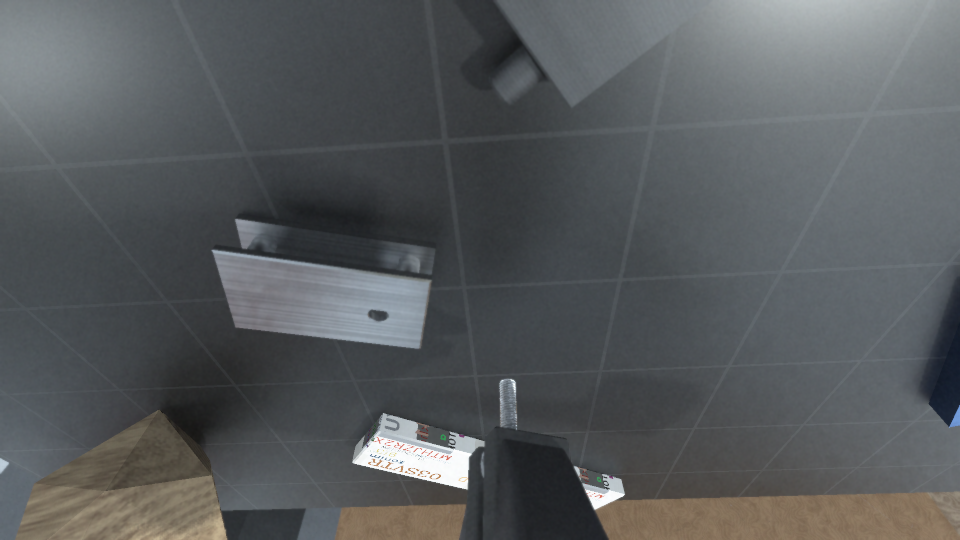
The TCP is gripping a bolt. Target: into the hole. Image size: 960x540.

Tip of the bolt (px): [507, 382]
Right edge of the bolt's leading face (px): [515, 383]
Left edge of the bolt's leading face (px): [499, 381]
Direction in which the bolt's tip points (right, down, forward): [0.02, -0.71, 0.70]
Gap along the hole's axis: 4.5 mm
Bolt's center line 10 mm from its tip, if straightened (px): [509, 420]
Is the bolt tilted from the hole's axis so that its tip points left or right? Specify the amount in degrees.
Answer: 1° right
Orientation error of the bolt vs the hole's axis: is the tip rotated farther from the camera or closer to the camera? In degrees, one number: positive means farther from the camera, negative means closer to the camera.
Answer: -4
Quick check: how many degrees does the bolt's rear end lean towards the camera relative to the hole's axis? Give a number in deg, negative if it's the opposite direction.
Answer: -4
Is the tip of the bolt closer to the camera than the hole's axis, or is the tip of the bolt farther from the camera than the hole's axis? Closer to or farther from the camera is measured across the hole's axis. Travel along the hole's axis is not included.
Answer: Farther
